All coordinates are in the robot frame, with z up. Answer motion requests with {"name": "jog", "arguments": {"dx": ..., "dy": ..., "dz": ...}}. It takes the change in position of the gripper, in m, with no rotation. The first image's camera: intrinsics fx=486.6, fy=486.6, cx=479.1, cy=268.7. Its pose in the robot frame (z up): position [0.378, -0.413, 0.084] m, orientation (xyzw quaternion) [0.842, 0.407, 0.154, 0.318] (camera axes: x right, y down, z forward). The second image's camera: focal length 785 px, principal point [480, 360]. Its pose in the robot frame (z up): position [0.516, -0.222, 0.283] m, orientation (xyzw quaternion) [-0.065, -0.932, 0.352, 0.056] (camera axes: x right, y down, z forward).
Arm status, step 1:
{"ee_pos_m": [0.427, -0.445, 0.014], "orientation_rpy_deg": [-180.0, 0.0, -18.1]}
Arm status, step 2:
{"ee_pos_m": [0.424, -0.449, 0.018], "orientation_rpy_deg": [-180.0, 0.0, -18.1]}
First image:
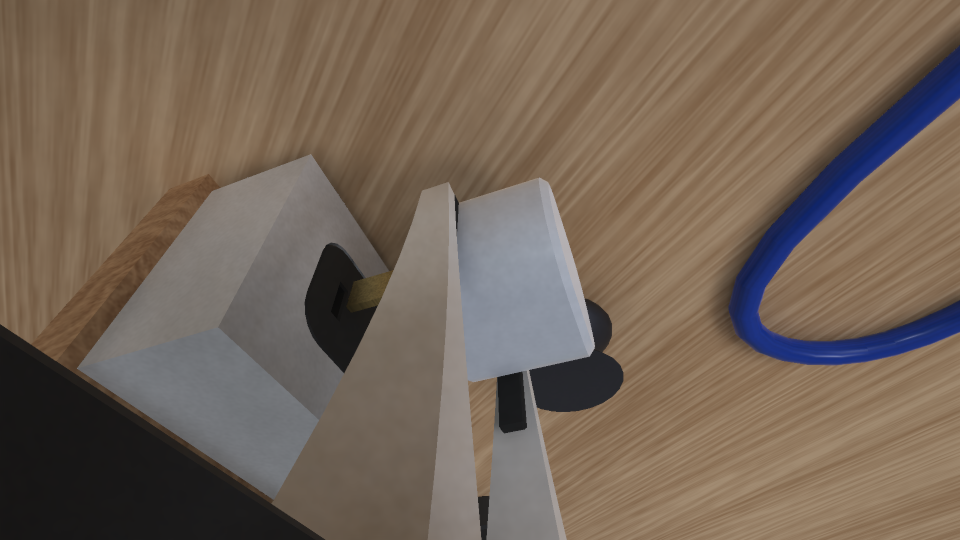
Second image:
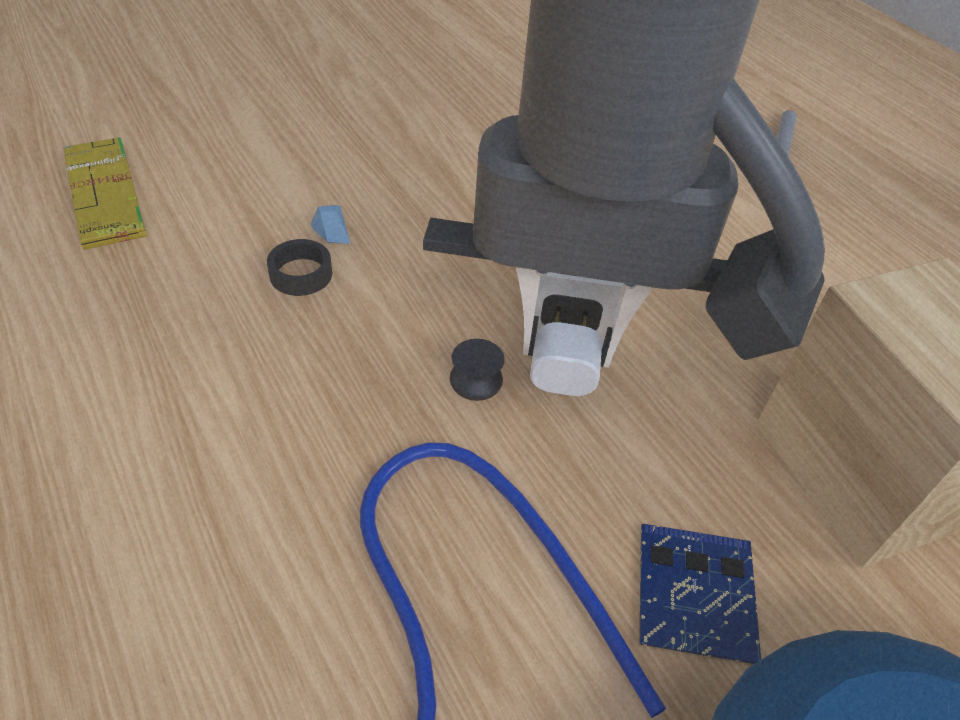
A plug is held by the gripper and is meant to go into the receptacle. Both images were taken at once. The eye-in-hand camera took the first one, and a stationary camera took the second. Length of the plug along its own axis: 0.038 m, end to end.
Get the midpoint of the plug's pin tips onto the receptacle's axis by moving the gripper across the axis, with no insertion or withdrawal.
{"name": "jog", "arguments": {"dx": 0.000, "dy": 0.000, "dz": 0.000}}
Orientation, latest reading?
[-180.0, 0.0, -18.1]
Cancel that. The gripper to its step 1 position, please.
{"name": "jog", "arguments": {"dx": 0.003, "dy": 0.004, "dz": -0.004}}
